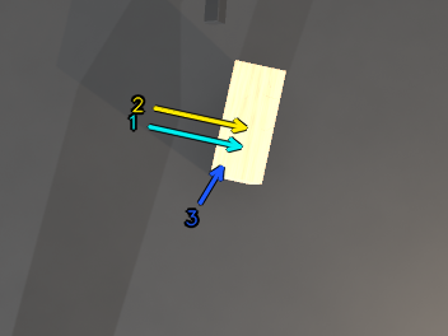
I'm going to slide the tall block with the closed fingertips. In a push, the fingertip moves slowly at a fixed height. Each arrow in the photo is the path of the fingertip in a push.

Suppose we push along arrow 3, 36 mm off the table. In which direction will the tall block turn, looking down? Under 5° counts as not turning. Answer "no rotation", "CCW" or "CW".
no rotation
